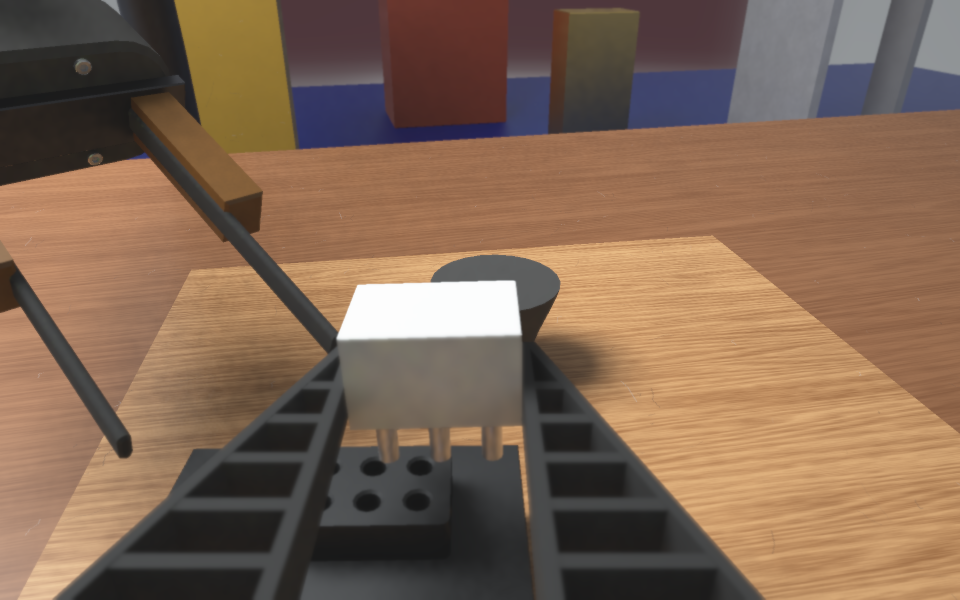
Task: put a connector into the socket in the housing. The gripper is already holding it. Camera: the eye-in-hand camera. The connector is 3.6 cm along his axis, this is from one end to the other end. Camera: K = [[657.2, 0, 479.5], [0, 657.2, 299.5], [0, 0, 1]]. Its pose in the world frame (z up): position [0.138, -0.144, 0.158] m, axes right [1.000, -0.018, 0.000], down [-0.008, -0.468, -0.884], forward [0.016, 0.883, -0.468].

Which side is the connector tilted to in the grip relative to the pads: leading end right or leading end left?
right

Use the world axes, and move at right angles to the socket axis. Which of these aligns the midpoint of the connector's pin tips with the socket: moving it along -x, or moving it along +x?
-x

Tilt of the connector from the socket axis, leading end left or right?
right

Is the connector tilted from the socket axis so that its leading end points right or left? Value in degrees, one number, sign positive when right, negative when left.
+1.5

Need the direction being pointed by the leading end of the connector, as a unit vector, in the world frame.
[0.03, -0.02, -1.00]

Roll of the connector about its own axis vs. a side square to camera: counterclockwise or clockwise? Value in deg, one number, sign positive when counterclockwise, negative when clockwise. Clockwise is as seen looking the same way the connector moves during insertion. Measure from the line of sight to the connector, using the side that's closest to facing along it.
-5.5

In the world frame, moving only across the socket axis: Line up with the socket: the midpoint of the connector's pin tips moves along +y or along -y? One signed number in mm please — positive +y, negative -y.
+0.1

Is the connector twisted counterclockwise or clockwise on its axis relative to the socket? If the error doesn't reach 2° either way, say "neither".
neither

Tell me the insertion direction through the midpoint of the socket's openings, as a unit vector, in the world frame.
[0.00, 0.00, -1.00]

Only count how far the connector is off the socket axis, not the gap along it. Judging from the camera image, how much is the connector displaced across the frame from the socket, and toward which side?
17.9 mm toward the right

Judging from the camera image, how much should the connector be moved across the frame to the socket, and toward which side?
17.9 mm toward the left

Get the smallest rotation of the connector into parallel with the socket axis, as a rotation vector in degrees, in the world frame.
[1, 2, 0]

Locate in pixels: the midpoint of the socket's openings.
(371, 482)

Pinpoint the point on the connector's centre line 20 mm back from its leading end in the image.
(437, 368)

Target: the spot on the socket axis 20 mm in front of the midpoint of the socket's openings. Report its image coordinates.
(364, 419)

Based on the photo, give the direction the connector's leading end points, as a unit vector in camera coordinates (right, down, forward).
[0.03, 0.89, 0.45]

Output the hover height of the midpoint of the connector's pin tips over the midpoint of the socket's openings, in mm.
13.9

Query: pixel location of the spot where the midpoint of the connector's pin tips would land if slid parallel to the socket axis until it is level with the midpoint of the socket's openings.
(443, 482)
